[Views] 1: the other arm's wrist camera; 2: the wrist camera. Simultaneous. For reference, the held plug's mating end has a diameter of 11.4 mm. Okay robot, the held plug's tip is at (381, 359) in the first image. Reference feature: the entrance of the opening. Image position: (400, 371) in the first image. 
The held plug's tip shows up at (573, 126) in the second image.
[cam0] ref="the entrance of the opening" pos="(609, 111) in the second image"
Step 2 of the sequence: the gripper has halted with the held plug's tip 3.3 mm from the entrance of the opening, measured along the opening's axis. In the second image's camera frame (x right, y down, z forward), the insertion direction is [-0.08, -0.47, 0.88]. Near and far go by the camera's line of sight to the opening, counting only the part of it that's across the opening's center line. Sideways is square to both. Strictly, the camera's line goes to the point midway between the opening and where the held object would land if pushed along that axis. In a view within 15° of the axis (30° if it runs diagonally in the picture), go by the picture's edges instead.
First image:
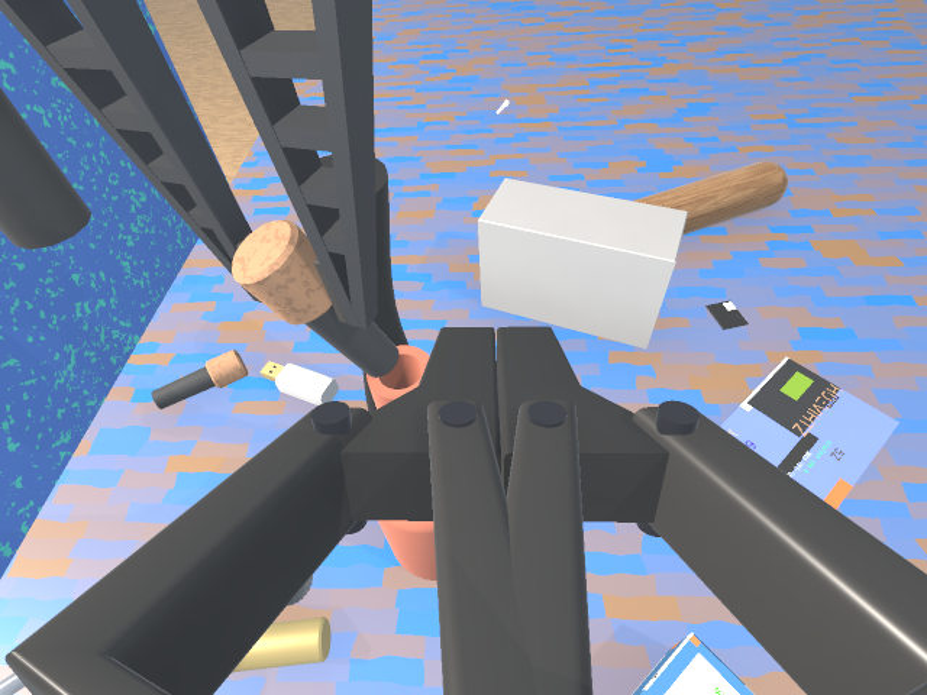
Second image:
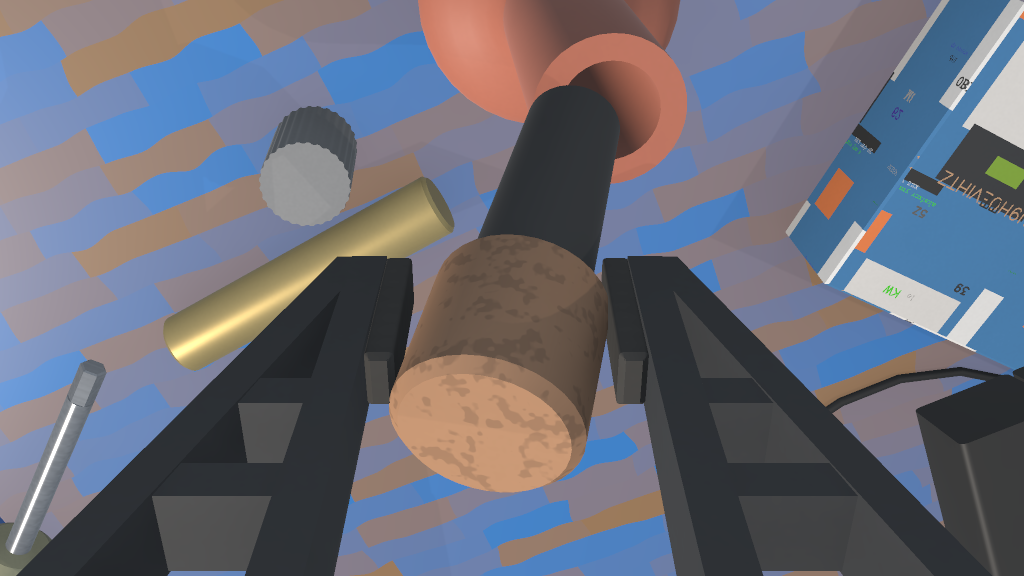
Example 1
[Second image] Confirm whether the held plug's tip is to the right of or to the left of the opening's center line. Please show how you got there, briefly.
Leading end at (573, 126), opening at (609, 111)
Gap along the axis ≈ 3.3 mm
Pushed straight in, it lands at (569, 116)
Its miss has a component of 39.3 px to the left
Scale that way ≈ 8.9 px/mm
Offset = 39.3 / 8.9 = 4.4 mm
So: left
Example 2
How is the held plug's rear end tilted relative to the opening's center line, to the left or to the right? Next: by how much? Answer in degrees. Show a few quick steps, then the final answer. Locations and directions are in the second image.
Leading end at (573, 126)
30 mm back along its center line: (520, 308)
If it were straight, that would be at (621, 244)
The difference has a component of 121.1 px to the left
At about 11.55 px/mm, that's 121.1 / 11.55 = 10.5 mm
Its rear end leans asin(10.5 / 30) = 20° that way, so its leading end points to the right
So: 20° left
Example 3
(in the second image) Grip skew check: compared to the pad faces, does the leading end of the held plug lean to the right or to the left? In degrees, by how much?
12° right
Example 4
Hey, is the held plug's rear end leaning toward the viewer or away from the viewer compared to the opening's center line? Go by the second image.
away
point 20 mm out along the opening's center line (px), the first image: (387, 319)
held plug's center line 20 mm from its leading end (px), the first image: (336, 317)
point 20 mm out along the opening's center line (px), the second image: (644, 177)
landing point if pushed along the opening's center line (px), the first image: (383, 367)
